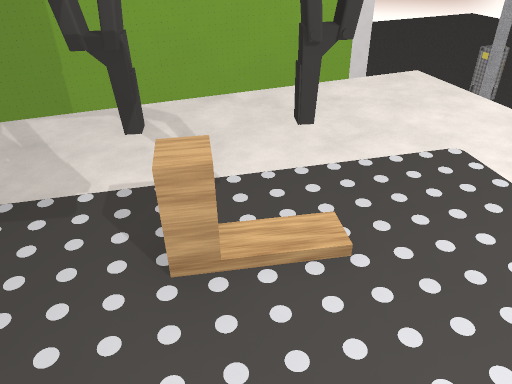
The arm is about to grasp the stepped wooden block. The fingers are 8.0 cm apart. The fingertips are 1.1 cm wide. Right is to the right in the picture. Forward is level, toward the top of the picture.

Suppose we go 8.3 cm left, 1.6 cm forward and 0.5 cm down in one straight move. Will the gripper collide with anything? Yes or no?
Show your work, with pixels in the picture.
Path of the gripper's tip: [220, 125] to [76, 125]
Height above the table: 8.7 cm to 8.2 cm
Nothing is in the way.
Answer: No
